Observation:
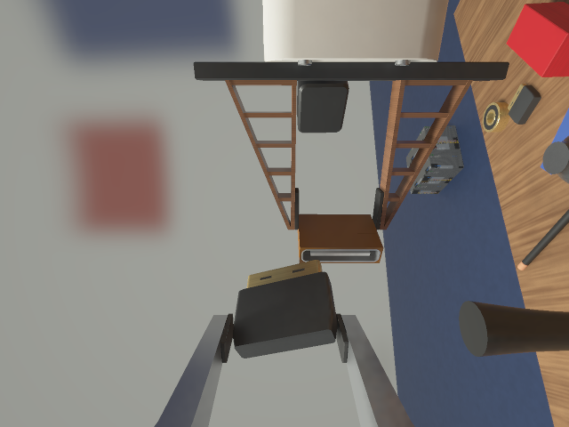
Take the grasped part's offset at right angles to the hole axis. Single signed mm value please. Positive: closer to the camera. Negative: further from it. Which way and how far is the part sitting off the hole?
-1.3
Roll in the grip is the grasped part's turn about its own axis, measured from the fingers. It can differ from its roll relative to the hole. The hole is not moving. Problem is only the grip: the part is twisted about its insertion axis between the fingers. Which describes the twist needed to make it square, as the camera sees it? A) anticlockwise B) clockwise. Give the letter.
B
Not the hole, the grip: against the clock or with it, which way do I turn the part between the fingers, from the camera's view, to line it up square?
with
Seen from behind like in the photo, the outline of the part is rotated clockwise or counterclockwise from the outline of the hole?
counterclockwise
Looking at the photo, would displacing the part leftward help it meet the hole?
No
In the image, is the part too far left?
Yes
